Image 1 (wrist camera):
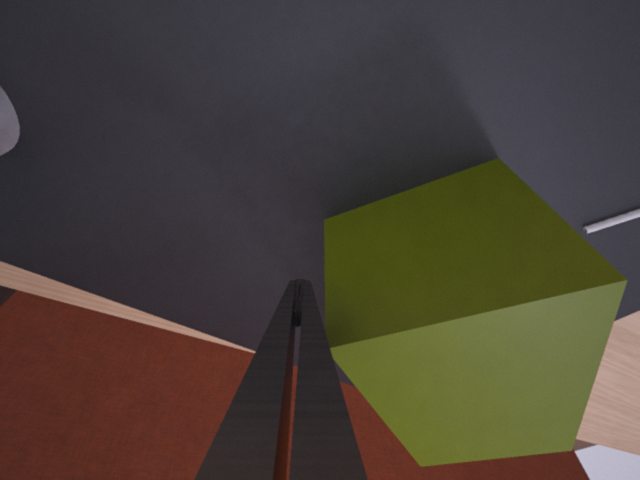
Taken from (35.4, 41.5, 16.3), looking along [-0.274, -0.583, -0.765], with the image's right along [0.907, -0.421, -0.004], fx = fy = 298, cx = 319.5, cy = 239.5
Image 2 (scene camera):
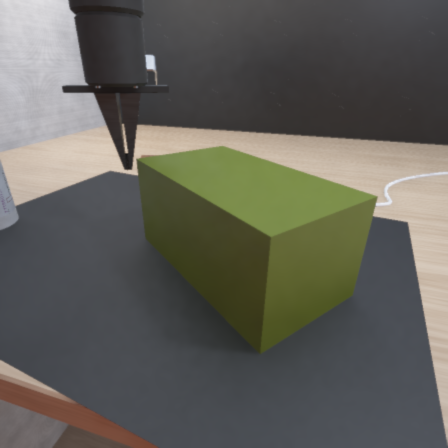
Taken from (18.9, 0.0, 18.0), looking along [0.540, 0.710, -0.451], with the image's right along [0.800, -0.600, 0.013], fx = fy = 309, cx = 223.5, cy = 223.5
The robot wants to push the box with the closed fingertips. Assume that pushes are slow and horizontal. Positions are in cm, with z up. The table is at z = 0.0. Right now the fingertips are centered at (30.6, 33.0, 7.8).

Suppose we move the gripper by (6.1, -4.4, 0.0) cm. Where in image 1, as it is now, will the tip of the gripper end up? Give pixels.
(463, 308)

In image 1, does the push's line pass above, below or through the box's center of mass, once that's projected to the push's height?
Above it

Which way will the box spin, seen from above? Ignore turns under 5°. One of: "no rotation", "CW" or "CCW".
CW

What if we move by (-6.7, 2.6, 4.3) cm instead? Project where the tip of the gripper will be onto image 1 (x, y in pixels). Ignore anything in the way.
(79, 393)

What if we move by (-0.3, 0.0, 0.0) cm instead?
(295, 288)

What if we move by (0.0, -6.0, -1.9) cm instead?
(348, 323)

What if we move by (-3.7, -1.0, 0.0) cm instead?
(242, 321)

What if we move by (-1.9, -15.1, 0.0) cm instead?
(371, 416)

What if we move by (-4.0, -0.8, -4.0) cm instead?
(250, 260)

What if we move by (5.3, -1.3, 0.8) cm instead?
(437, 284)
